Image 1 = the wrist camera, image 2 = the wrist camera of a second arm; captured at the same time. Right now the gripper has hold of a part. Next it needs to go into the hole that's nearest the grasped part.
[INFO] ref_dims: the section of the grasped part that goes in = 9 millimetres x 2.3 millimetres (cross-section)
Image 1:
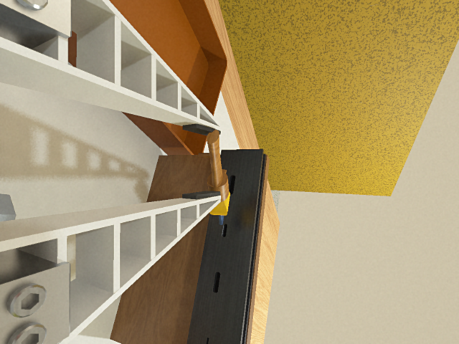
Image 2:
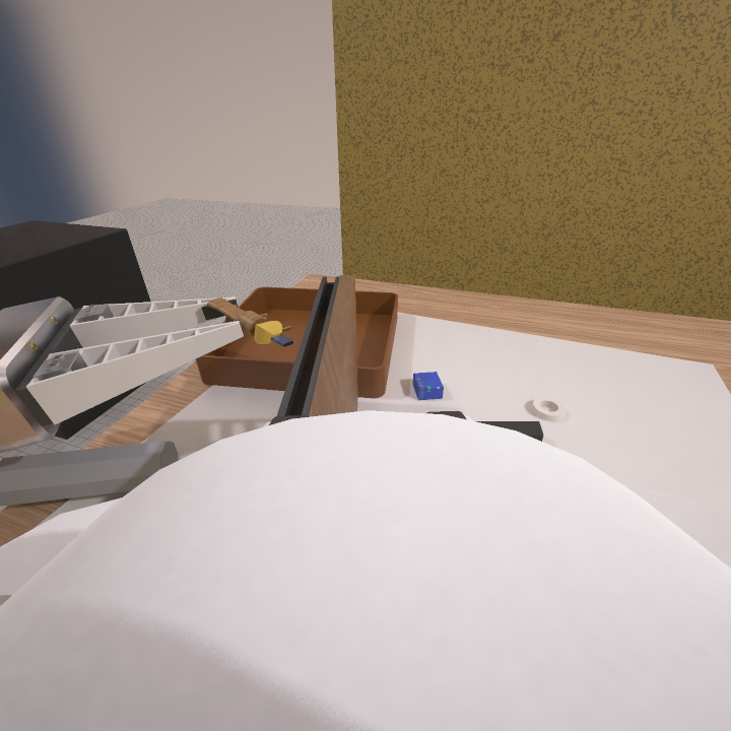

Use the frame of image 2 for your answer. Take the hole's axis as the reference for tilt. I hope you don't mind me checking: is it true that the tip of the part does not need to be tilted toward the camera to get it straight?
Yes
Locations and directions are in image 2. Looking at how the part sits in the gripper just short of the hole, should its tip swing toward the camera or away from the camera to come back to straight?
Its tip should swing 25° away from the camera.
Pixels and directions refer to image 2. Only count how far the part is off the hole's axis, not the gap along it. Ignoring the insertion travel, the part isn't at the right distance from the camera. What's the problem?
It's too far from the camera.
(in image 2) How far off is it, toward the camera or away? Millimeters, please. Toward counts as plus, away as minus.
-3 mm
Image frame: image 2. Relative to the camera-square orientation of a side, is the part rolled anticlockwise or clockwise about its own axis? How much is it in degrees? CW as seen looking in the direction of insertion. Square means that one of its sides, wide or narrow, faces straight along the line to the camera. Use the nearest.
Can't tell exactly from this view: somewhere between 41 degrees clockwise and 9 degrees clockwise. A closer look or another angle would help.
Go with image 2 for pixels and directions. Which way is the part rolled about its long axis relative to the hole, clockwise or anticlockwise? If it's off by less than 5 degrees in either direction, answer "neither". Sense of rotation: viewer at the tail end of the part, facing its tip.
anticlockwise
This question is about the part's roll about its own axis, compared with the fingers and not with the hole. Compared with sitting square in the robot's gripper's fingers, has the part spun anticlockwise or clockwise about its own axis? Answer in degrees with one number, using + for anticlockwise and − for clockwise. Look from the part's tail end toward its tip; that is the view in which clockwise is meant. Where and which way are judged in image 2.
-2
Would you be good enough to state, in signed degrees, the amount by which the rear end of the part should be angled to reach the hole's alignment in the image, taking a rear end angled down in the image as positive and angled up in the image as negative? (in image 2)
+25°
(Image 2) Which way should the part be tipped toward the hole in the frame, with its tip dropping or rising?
rising
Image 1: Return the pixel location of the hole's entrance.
(224, 230)
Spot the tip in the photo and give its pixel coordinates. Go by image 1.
(221, 220)
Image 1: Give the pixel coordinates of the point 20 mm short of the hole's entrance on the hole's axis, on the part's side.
(213, 226)
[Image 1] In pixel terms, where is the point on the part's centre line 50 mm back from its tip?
(215, 159)
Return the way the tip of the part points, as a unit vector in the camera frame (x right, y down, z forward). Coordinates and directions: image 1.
[0.05, 0.79, 0.61]
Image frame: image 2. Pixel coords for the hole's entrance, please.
(311, 352)
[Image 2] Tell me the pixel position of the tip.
(288, 343)
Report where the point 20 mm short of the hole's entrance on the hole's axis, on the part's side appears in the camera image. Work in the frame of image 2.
(277, 352)
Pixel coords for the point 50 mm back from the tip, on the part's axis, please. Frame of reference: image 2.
(231, 311)
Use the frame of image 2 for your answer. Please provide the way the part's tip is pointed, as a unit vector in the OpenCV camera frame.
[0.80, 0.44, -0.40]
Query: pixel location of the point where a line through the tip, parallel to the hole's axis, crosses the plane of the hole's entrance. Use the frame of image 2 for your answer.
(312, 344)
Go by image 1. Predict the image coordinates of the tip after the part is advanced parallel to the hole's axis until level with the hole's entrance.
(229, 223)
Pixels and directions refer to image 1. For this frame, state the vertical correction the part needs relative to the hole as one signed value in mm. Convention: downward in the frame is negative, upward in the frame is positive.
-6 mm
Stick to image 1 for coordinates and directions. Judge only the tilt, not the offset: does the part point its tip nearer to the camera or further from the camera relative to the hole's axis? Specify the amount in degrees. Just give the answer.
further, 3 degrees
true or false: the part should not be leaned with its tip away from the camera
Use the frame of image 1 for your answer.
true
